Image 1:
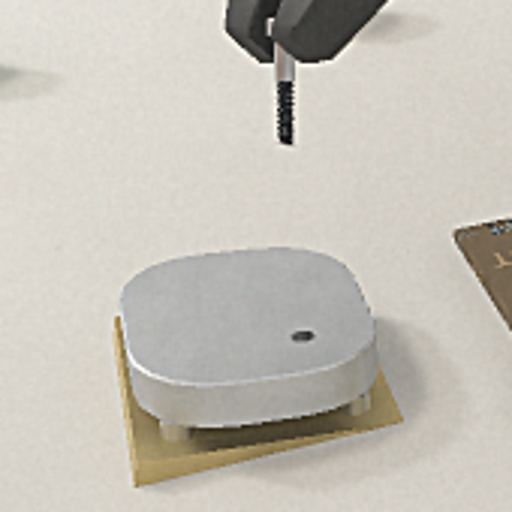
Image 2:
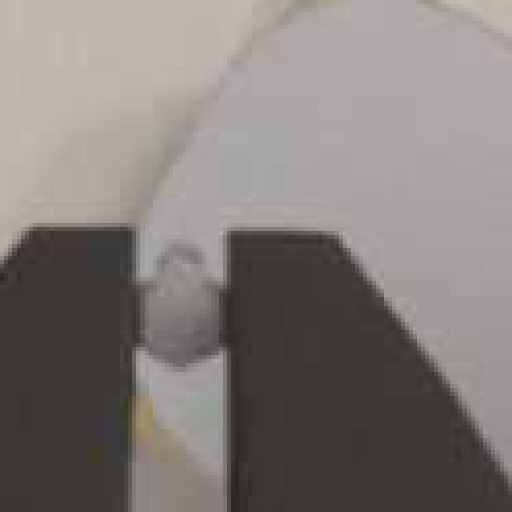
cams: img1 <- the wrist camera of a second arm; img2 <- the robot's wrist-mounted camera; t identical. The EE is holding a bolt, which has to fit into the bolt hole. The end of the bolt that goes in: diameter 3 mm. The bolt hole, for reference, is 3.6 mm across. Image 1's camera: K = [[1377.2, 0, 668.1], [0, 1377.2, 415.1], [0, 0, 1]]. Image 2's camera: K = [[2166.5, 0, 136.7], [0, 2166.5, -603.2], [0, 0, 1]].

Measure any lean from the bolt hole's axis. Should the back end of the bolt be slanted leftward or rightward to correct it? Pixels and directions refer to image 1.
It should be slanted leftward.

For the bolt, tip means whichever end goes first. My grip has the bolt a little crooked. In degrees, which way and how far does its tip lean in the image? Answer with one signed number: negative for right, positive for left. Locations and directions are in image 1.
4°

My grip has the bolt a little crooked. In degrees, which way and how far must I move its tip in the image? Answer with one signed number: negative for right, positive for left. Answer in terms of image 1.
-4°

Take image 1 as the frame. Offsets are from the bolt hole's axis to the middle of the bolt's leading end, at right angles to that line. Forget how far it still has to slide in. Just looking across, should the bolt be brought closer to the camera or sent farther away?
closer

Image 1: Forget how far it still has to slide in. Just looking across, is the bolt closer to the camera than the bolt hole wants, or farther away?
farther away

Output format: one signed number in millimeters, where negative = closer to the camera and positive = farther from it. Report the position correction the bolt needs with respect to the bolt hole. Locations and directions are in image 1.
-2.8

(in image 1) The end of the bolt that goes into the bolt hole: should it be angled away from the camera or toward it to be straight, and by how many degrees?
Away from the camera, 21°

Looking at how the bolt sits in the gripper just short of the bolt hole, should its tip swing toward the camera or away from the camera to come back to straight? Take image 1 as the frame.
Its tip should swing 21° away from the camera.

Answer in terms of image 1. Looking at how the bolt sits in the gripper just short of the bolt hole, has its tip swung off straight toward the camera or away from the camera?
Its tip has swung 21° toward the camera.
